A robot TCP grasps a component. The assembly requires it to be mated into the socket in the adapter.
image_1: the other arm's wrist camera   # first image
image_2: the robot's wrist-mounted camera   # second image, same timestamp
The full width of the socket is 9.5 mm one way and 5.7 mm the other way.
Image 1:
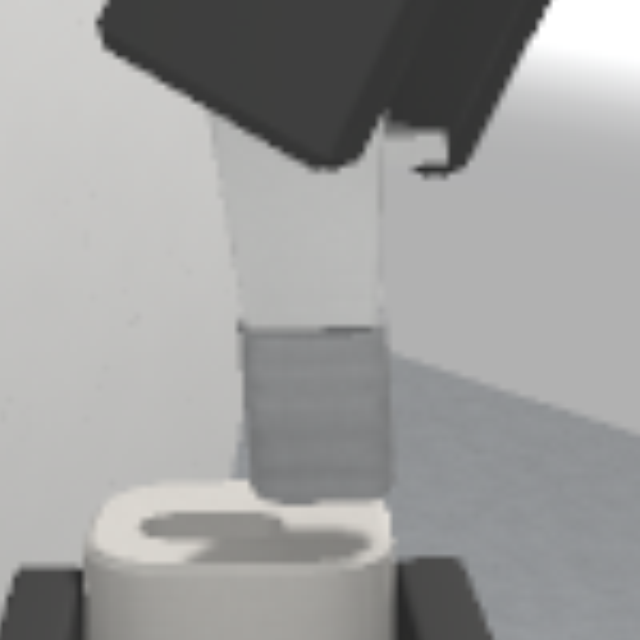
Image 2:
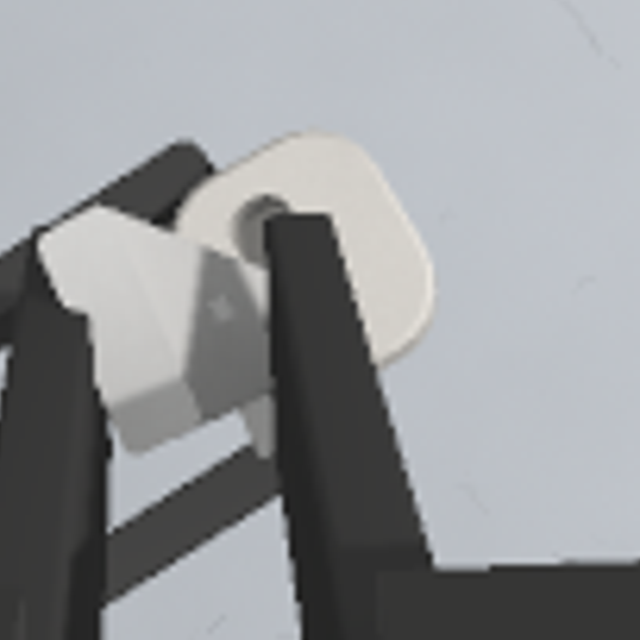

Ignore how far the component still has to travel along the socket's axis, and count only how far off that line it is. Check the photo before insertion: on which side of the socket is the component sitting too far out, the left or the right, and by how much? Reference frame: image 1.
The right, 7.4 mm
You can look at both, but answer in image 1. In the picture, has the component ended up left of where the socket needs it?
No
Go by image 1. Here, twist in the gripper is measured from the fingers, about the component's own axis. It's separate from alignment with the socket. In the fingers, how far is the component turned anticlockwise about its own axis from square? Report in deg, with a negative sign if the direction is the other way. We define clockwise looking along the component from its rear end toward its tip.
+22.9
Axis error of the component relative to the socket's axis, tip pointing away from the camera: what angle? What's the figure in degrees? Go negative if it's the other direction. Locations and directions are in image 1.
+10.6
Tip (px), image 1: [323, 485]
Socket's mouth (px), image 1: [211, 525]
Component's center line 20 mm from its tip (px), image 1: [303, 193]
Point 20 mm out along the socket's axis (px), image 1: [201, 224]
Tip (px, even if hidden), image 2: [317, 328]
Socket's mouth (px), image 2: [276, 251]
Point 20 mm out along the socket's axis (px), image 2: [248, 224]
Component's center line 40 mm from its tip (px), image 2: [146, 328]
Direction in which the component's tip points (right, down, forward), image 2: [0.35, 0.17, 0.92]
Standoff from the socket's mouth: 2.7 mm
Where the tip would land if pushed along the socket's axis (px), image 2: [320, 330]
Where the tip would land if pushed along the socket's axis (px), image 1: [324, 524]
